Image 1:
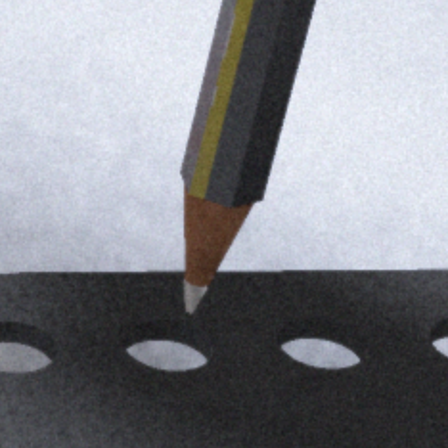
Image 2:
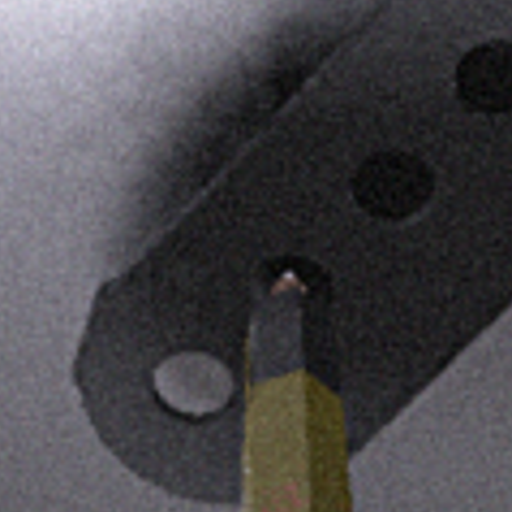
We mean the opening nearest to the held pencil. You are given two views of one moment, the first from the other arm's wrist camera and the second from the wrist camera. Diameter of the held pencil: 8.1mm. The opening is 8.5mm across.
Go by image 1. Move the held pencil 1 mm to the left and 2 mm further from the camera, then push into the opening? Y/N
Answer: No. That move goes the wrong way. Tilt the held pencil's rear end 5° to the left and 4° nearer to the camera, pivoting on its leading end. Move the held pencil 1 mm to the left and 2 mm nearer to the camera. Then push it straight in.
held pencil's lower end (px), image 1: (189, 310)
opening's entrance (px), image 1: (168, 344)
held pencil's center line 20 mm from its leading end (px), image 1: (238, 120)
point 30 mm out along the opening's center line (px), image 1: (209, 57)
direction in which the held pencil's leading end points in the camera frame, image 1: [-0.17, 0.82, 0.54]
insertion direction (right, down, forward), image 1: [-0.08, 0.80, 0.59]
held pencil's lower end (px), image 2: (289, 278)
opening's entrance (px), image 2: (291, 293)
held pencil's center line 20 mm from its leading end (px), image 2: (291, 352)
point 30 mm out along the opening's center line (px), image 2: (280, 443)
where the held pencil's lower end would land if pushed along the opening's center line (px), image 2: (289, 267)
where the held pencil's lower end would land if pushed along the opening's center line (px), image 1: (186, 332)

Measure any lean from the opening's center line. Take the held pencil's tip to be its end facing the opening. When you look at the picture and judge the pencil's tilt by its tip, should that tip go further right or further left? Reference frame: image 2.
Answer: The tip should go further right.

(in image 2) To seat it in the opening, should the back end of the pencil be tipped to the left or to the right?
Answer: left

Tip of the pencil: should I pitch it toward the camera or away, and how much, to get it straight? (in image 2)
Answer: Toward, 6°

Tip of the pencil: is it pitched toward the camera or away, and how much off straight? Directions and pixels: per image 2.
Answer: Away, 6°
